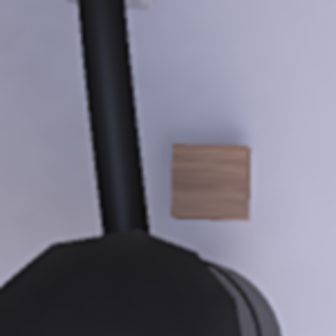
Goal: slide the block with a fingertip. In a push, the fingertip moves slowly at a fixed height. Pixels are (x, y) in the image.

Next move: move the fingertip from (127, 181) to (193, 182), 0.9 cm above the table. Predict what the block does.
It slides along with almost no turn.

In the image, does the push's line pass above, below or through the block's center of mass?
Through it

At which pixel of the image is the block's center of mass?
(211, 182)

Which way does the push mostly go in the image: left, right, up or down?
right
